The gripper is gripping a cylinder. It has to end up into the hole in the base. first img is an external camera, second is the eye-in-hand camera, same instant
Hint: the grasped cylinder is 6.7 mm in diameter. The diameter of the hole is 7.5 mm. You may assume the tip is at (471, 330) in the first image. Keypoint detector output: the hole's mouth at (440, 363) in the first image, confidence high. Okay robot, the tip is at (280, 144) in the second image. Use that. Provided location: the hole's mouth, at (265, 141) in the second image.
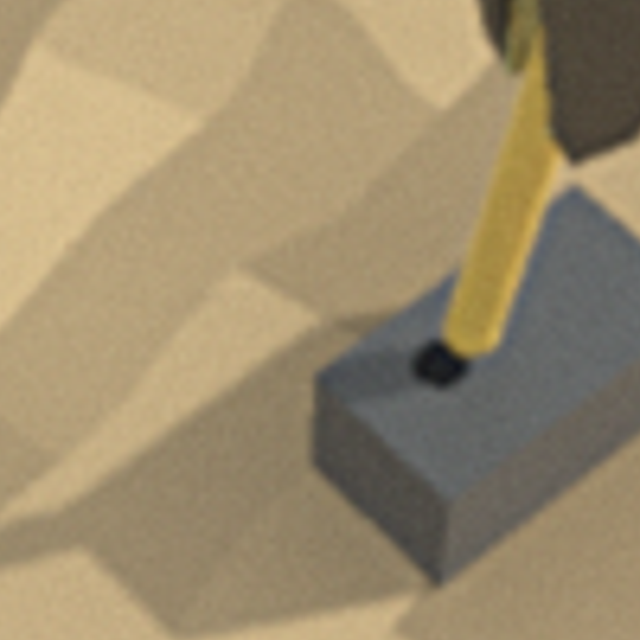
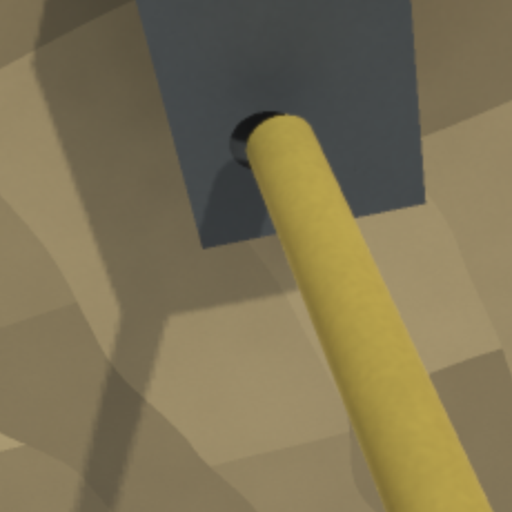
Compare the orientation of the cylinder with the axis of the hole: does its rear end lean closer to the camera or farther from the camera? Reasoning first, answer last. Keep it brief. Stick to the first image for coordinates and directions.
If it were straight, the cylinder would be seen about 35° from end-on
It's seen about 30° from end-on
Its rear end leans 35 - 30 = 5° closer to the camera, so its tip points farther from the camera
=> closer
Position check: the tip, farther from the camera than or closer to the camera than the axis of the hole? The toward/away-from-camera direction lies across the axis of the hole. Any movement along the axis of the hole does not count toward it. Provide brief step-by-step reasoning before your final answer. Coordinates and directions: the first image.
The first image: tip at (471, 330), hole at (440, 363)
The second image: tip at (280, 144), hole at (265, 141)
Let g be the gap along the axis, d the offset away from the first image's camera, and s the offset to the right in the first image
s ≈ 3.3 mm
In the first image it looks 4.4 mm out along the axis: 0.56 g + 0.83 d - 0.01 s = 4.4
In the second image it looks 0.6 mm out along the axis: 0.6 g - 0.59 d - 0.54 s = 0.6
Solving: g = 5.5 mm, d = 1.6 mm
=> farther
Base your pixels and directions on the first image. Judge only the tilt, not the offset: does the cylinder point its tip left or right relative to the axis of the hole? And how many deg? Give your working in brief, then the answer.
Tip at (471, 330)
30 mm back along its center line: (514, 201)
If it were straight, that would be at (489, 179)
The difference has a component of 27.5 px right
At about 8.89 px/mm, that's 27.5 / 8.89 = 3.1 mm
Its rear end leans asin(3.1 / 30) = 6° that way, so its tip points left
=> left, 6°
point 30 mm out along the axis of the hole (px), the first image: (455, 217)
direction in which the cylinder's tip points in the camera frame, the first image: [-0.07, 0.39, 0.92]
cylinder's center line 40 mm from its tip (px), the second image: (413, 454)
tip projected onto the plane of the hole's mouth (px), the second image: (274, 111)
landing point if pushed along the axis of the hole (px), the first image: (468, 355)
